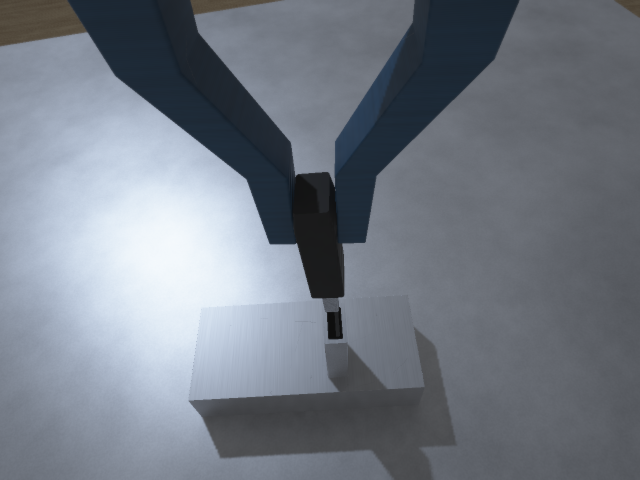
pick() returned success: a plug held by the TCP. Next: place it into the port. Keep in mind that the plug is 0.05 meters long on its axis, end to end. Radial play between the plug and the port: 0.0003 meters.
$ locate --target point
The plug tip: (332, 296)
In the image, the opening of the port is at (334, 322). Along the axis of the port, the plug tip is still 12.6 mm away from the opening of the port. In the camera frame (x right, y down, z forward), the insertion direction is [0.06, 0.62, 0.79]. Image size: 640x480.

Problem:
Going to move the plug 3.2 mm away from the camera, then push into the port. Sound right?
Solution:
No. That move goes the wrong way. Tilt the plug's top 4 deg right, pivoting on its tip. Roll it 4 deg counterclockwise, as seen from its top. Move the plug 3.2 mm towards the camera. Then guide it straight in.
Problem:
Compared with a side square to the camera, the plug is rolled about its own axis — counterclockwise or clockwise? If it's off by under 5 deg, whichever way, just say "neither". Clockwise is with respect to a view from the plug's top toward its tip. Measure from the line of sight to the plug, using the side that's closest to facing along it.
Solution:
Clockwise
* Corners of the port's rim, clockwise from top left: (326, 307), (340, 306), (343, 338), (328, 339)
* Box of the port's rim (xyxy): [326, 306, 343, 339]
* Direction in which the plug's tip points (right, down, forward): [0.12, 0.60, 0.79]
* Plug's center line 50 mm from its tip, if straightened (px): (324, 189)
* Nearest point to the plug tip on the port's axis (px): (333, 304)
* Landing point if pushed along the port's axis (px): (333, 314)
